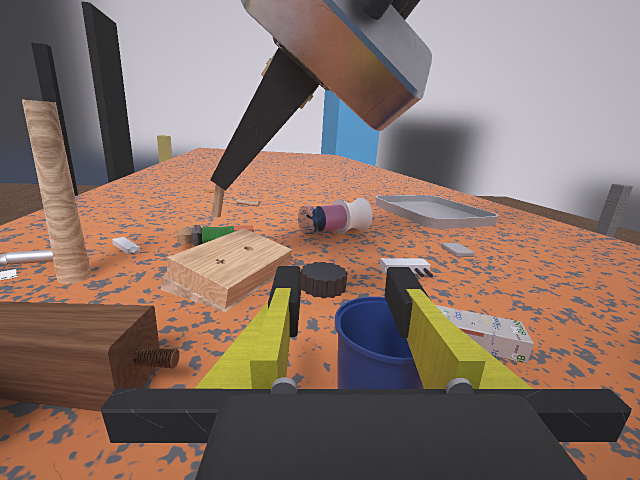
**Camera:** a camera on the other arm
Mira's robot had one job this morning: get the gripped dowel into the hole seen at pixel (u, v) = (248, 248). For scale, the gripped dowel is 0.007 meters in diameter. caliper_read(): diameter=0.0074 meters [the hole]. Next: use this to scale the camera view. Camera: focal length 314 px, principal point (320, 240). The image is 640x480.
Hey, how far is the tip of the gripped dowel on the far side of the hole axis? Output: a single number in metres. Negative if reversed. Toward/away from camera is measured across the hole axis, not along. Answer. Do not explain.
0.0071
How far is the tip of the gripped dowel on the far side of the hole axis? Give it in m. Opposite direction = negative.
0.0071
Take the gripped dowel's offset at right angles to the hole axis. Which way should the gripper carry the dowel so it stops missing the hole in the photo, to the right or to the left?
It should carry it to the right.
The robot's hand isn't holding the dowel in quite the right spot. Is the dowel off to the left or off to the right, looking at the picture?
It's off to the left.
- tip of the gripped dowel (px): (216, 215)
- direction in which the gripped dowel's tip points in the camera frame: [-0.27, 0.87, 0.41]
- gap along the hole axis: 0.0210 m
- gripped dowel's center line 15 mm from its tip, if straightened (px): (218, 197)
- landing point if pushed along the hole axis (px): (213, 239)
